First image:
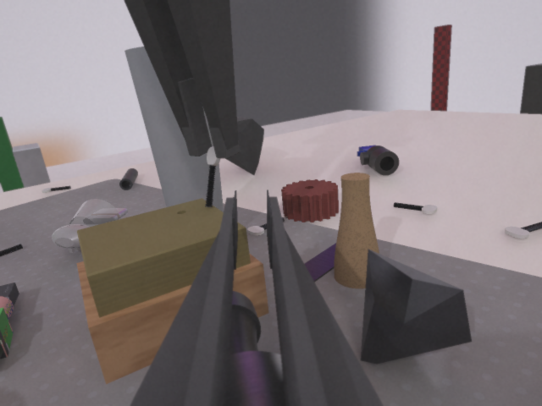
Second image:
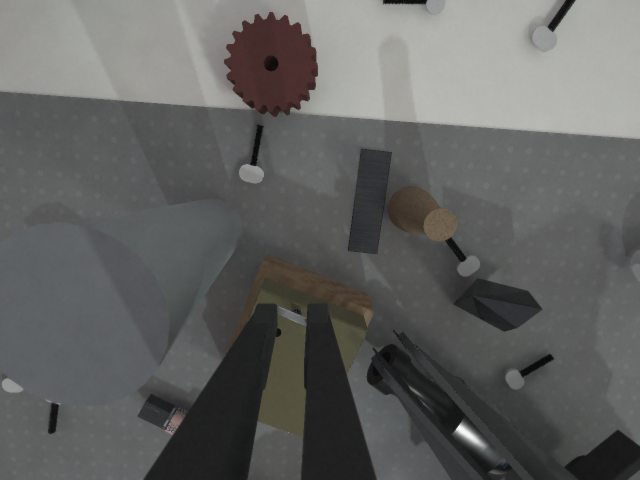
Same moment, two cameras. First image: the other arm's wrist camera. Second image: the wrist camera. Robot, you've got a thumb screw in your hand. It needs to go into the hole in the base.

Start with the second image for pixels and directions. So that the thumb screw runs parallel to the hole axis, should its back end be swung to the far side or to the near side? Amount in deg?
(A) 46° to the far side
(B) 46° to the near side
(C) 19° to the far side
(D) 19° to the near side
C
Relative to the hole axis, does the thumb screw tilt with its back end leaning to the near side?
yes
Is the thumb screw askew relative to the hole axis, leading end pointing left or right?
right
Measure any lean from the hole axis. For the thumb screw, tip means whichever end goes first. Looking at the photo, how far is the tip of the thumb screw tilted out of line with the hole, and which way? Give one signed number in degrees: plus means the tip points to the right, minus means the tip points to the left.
5°
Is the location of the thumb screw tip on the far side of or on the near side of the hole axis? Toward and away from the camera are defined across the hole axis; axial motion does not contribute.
near side
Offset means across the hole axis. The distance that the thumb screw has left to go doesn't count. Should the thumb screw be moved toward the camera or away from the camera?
away from the camera
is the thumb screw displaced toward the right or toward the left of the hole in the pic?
toward the right
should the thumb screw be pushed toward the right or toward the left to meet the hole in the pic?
toward the left
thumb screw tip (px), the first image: [208, 206]
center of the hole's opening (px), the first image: [181, 212]
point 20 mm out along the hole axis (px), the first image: [174, 173]
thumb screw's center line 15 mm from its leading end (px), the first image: [211, 176]
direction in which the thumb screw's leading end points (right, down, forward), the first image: [-0.10, 0.99, 0.05]
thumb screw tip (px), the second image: [297, 313]
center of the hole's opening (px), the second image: [276, 332]
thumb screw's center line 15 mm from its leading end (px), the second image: [294, 314]
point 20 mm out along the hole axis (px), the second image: [270, 353]
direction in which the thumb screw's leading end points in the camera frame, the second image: [0.02, 0.15, 0.99]
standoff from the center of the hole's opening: 1 mm
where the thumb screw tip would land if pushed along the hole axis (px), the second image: [297, 312]
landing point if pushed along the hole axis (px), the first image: [209, 208]
